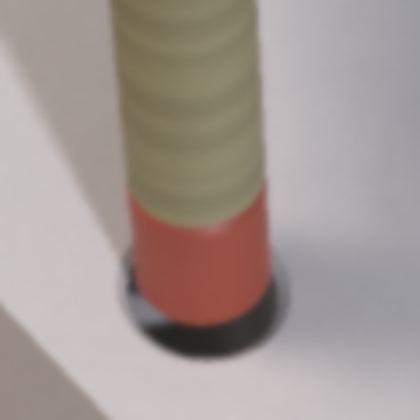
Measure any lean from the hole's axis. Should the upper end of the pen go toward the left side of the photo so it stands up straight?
No
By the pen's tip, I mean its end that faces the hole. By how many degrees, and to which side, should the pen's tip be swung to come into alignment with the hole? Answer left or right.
7 degrees, left
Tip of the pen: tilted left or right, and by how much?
Right by 7°
